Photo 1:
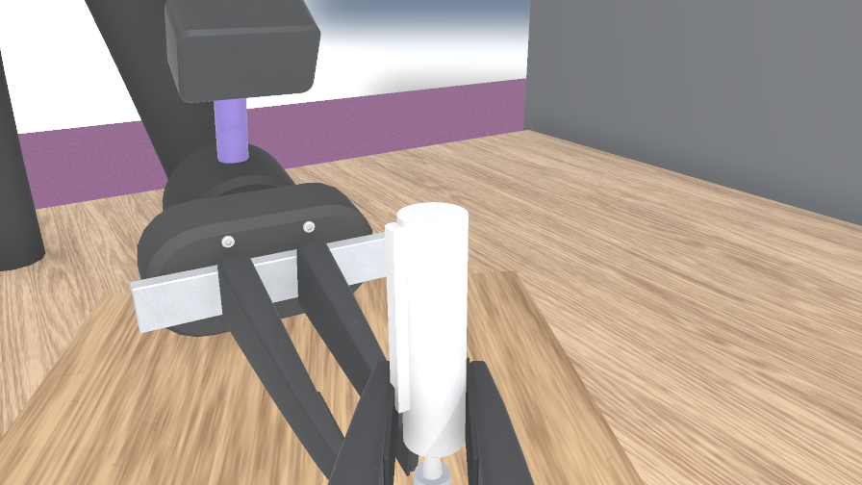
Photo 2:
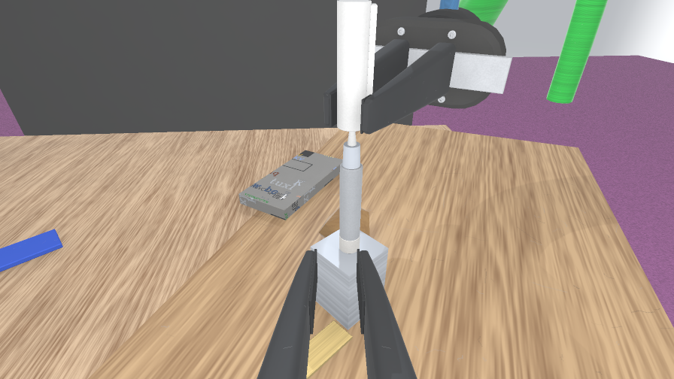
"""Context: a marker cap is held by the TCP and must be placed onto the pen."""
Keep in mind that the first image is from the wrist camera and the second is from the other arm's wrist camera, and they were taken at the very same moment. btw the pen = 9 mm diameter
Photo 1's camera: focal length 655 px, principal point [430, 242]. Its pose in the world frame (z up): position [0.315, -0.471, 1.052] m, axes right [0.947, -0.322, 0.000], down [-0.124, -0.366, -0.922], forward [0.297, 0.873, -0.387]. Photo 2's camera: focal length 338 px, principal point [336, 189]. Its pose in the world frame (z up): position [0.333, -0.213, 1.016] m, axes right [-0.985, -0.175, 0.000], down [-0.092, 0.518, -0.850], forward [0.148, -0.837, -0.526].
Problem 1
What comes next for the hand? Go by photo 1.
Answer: It's lined up and straight, so guide it straight on.
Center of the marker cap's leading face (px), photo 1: [434, 437]
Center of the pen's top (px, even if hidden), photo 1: [432, 445]
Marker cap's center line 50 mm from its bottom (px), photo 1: [432, 221]
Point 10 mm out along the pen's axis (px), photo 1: [432, 407]
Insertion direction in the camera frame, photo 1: [0.00, 0.92, 0.39]
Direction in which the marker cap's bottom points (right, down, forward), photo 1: [0.01, 0.93, 0.37]
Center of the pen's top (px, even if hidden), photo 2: [352, 129]
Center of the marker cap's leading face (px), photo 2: [351, 126]
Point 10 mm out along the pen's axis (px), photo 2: [352, 108]
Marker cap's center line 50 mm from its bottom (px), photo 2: [354, 5]
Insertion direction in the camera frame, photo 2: [0.00, 0.85, 0.53]
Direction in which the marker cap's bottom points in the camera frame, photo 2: [0.00, 0.84, 0.54]
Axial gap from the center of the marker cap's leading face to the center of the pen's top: 1.7 mm
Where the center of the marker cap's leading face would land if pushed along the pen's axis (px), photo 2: [351, 129]
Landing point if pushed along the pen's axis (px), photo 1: [434, 444]
